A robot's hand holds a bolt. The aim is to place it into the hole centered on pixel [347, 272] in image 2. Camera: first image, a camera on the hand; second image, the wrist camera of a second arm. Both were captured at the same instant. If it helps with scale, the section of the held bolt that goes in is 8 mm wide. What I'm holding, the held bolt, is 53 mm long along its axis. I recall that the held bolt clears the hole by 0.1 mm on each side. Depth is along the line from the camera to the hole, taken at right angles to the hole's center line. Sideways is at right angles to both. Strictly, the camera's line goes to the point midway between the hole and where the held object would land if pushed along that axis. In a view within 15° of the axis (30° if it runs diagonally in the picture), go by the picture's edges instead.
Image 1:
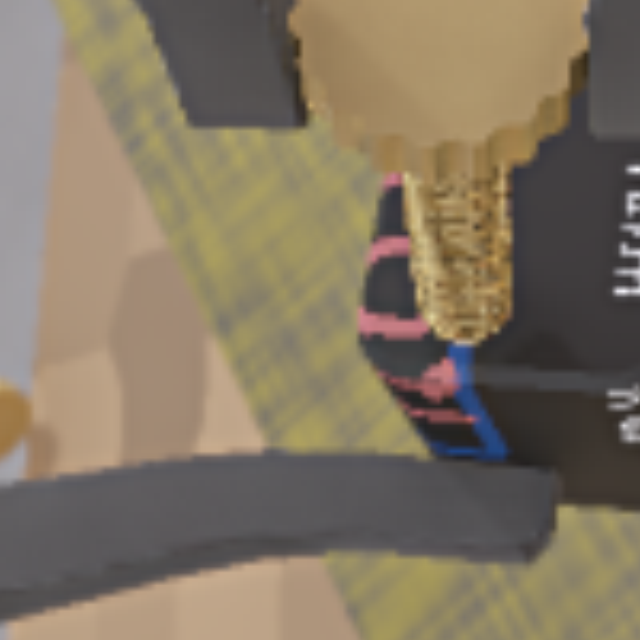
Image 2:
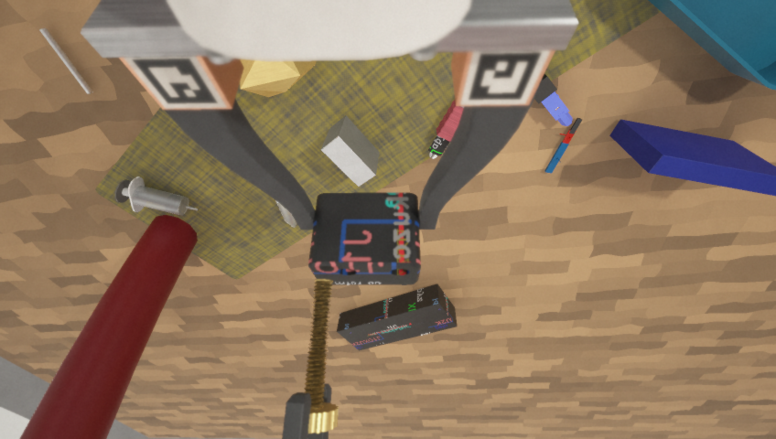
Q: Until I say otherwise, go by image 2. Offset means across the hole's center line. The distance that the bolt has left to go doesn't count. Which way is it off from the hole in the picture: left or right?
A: Left
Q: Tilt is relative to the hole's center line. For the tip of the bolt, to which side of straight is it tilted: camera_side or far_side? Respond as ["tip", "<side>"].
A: ["tip", "camera_side"]
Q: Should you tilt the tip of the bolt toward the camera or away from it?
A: away
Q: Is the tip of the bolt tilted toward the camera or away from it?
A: toward
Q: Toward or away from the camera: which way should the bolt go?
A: Toward the camera
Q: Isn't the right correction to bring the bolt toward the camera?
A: Yes
